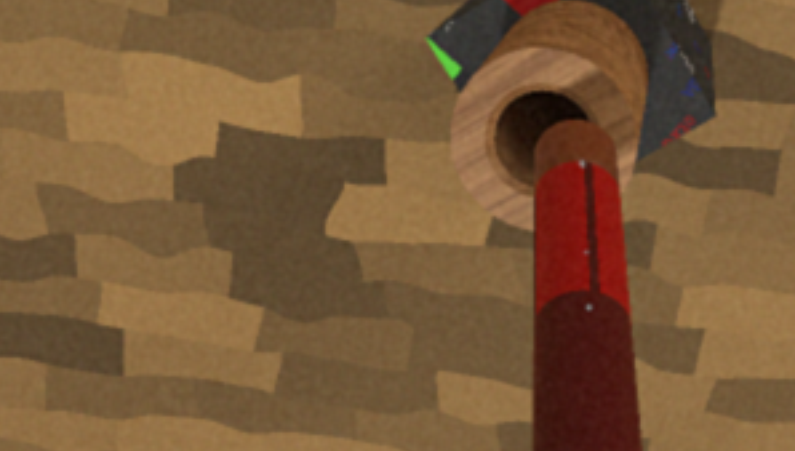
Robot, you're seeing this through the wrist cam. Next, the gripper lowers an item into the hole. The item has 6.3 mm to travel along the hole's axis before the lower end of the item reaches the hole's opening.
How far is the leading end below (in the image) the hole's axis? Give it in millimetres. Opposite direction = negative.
0.0

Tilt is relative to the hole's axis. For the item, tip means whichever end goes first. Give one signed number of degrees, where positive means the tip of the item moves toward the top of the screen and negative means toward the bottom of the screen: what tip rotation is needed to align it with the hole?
-15.8

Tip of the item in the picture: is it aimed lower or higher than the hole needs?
higher

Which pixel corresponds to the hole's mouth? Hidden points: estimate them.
[543, 142]

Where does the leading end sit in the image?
[575, 153]

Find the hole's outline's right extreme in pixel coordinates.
[594, 142]

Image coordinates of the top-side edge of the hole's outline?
[541, 91]

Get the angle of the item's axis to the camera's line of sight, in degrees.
29.2°

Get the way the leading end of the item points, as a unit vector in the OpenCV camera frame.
[-0.09, -0.61, 0.79]

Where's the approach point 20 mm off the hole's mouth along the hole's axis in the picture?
[526, 180]

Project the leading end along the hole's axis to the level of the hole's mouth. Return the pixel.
[579, 141]
